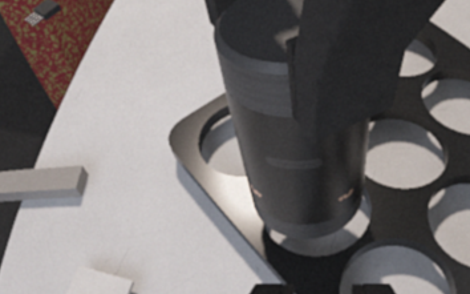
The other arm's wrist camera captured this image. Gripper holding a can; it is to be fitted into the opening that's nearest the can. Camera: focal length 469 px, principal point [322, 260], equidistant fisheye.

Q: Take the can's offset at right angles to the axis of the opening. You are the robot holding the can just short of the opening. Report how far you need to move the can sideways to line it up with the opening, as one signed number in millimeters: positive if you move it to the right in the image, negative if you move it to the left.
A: +3.3 mm

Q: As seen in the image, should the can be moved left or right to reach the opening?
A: Right

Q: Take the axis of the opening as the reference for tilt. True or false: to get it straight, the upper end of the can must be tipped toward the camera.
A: True

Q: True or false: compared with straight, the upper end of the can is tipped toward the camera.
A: False

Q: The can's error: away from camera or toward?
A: Toward the camera.
